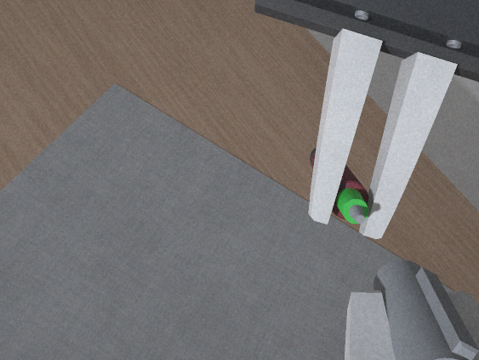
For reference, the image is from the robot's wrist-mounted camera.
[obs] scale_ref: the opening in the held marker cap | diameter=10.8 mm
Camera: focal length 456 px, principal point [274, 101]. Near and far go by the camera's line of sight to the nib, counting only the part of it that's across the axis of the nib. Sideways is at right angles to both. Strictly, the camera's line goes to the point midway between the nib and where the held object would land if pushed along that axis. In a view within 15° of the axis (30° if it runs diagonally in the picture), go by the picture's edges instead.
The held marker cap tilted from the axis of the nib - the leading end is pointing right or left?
right

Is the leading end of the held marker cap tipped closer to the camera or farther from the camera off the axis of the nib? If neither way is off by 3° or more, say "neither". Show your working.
If it were straight, the held marker cap would be seen about 30° from end-on
It's seen about 35° from end-on
Its rear end leans 35 - 30 = 5° farther from the camera, so its leading end points closer to the camera
Answer: closer

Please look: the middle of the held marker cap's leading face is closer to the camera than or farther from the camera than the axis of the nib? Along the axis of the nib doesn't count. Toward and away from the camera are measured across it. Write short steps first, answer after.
Leading end at [400, 283], nib at [360, 219]
Gap along the axis ≈ 41.7 mm
Pushed straight on, it lands at [363, 223]
Its miss has a component of 4.7 px farther from the camera
Scale that way ≈ 3.03 px/mm
Offset = 4.7 / 3.03 = 1.6 mm
Answer: farther

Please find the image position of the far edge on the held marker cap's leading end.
[413, 304]

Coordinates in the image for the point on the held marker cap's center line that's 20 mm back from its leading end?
[425, 345]

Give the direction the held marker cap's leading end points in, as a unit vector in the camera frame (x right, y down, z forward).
[0.03, -0.19, 0.98]

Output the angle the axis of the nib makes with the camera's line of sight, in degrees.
22°

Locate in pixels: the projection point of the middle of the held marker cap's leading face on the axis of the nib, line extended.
[396, 278]

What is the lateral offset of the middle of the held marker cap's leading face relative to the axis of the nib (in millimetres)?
1.5 mm
